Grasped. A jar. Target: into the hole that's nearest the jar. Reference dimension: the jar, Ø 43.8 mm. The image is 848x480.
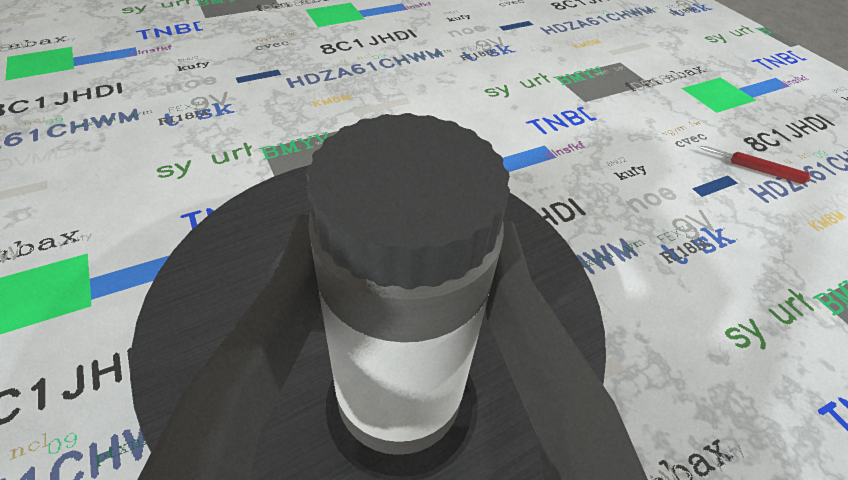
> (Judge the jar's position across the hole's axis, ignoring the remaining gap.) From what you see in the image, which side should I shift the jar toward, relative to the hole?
The right

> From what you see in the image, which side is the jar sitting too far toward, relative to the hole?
The left

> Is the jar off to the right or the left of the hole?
It's off to the left.
